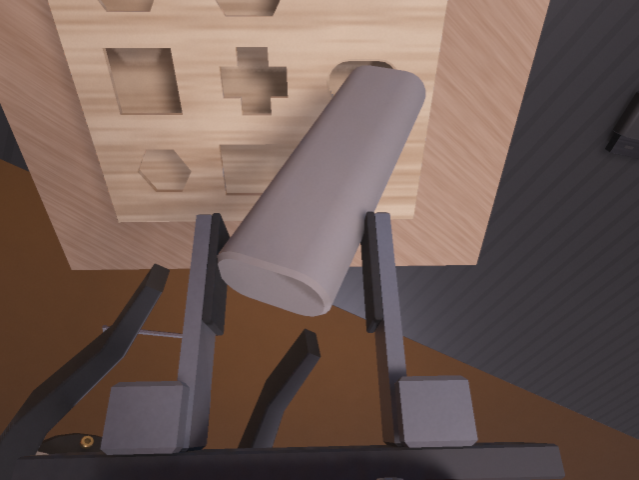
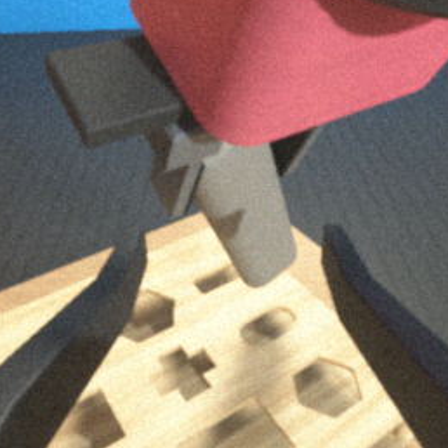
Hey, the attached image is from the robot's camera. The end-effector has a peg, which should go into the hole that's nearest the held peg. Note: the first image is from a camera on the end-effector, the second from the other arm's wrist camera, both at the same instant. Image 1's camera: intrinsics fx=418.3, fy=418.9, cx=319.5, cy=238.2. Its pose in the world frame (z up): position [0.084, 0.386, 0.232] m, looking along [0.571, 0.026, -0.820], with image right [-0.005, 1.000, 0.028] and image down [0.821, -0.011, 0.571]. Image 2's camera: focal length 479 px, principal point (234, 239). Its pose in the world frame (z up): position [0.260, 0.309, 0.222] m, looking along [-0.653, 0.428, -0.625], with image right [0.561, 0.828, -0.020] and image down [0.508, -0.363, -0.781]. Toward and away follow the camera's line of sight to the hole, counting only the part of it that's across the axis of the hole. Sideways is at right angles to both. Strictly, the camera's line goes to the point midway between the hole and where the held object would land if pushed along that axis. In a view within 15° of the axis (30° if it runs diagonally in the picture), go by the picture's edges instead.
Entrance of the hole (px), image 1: (362, 82)
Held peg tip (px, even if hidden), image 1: (386, 88)
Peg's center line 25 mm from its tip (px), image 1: (365, 124)
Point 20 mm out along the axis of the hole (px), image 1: (368, 95)
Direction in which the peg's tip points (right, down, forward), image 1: [0.38, -0.70, 0.61]
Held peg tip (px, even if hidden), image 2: (268, 263)
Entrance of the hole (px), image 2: (267, 324)
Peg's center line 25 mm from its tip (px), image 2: (259, 240)
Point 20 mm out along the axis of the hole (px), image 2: (268, 296)
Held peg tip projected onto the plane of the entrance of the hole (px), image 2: (267, 313)
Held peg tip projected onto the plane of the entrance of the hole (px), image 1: (374, 67)
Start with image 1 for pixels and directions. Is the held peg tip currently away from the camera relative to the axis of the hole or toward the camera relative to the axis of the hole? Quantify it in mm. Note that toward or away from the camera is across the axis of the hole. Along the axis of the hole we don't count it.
Toward, 3.3 mm
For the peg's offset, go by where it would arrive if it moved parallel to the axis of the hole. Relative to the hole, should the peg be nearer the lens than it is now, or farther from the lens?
Farther
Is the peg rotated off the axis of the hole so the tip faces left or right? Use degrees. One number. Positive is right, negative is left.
27.5
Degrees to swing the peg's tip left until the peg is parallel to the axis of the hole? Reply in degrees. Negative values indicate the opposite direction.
27.5
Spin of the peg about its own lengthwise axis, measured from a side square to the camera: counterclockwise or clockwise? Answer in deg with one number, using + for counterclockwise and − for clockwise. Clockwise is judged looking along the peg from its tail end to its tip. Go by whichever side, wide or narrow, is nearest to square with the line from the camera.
23.8
